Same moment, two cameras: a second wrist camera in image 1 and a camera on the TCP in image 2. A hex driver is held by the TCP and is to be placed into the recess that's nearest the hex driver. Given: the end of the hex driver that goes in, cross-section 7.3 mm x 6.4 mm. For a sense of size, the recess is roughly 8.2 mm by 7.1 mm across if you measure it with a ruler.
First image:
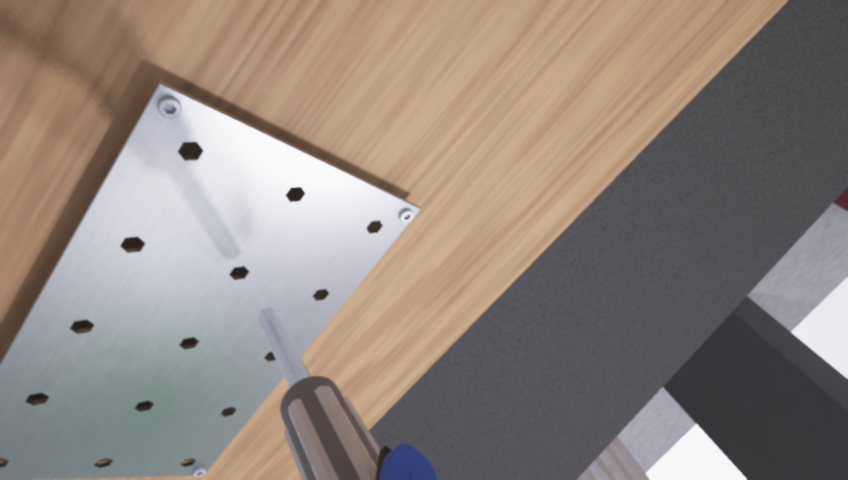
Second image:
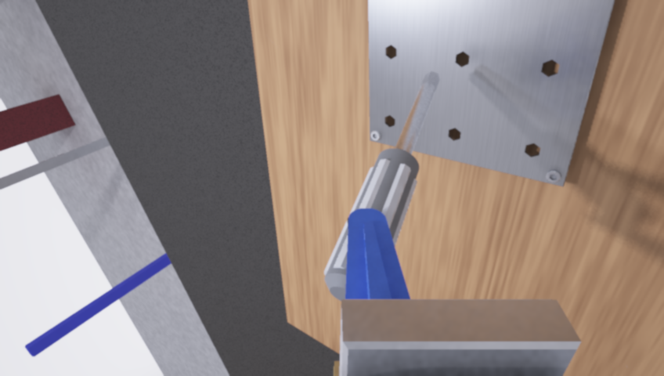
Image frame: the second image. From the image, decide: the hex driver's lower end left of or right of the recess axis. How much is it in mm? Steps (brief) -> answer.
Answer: Tip at [432, 76], recess at [462, 59]
Gap along the axis ≈ 25.7 mm
Pushed straight in, it lands at [452, 63]
Its miss has a component of 8.5 px left
Scale that way ≈ 1.87 px/mm
Offset = 8.5 / 1.87 = 4.5 mm
Answer: Left, 4.5 mm
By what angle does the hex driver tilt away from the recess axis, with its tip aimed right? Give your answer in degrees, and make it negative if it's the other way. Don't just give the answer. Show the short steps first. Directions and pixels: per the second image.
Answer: Tip at [432, 76]
50 mm back along its center line: [405, 146]
If it were straight, that would be at [381, 110]
The difference has a component of 24.0 px right
At about 2.24 px/mm, that's 24.0 / 2.24 = 10.7 mm
Its tail end leans asin(10.7 / 50) = 12° that way, so its tip points left
Answer: -12
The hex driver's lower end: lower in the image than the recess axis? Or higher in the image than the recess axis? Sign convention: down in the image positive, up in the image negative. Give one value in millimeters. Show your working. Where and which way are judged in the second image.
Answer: Tip at [432, 76], recess at [462, 59]
Gap along the axis ≈ 25.7 mm
Pushed straight in, it lands at [452, 63]
Its miss has a component of 6.0 px down in the image
Scale that way ≈ 1.94 px/mm
Offset = 6.0 / 1.94 = 3.1 mm
Answer: 3.1
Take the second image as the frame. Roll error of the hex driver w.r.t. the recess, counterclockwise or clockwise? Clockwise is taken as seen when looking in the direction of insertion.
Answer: Counterclockwise
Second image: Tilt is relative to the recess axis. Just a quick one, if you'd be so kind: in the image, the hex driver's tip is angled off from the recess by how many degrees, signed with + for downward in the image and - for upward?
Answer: -17°
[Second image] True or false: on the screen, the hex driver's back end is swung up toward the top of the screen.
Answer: False
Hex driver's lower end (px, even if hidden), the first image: [267, 315]
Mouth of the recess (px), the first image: [239, 273]
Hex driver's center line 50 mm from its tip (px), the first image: [301, 384]
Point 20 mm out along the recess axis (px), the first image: [249, 307]
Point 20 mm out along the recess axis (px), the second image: [447, 69]
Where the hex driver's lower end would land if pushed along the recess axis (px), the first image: [253, 271]
